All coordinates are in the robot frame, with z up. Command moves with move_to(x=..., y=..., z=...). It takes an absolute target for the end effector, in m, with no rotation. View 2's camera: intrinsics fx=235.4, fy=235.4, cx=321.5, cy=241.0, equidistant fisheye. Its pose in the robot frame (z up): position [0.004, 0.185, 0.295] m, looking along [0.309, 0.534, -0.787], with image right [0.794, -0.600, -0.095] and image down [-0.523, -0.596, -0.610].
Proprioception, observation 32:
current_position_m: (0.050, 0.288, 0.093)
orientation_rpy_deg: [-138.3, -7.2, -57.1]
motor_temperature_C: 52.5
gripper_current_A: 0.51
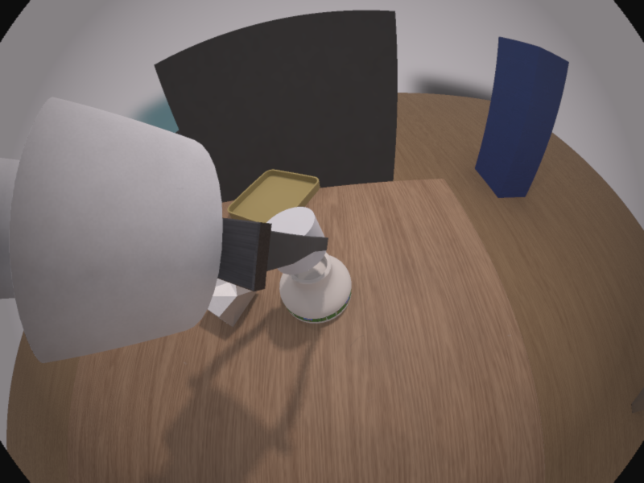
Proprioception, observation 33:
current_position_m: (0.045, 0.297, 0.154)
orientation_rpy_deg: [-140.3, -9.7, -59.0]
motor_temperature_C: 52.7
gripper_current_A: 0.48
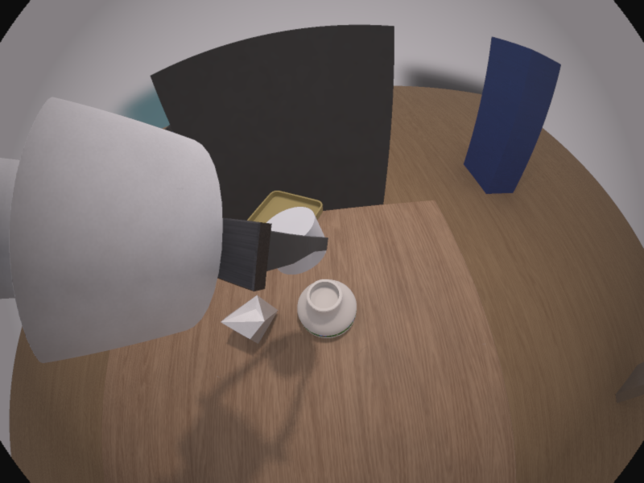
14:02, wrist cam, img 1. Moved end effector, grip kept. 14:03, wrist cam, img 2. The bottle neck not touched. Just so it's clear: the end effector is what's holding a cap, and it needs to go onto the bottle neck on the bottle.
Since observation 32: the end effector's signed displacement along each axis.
(-0.005, 0.009, 0.061)
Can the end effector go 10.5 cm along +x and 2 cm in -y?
move_to(x=0.150, y=0.277, z=0.154)
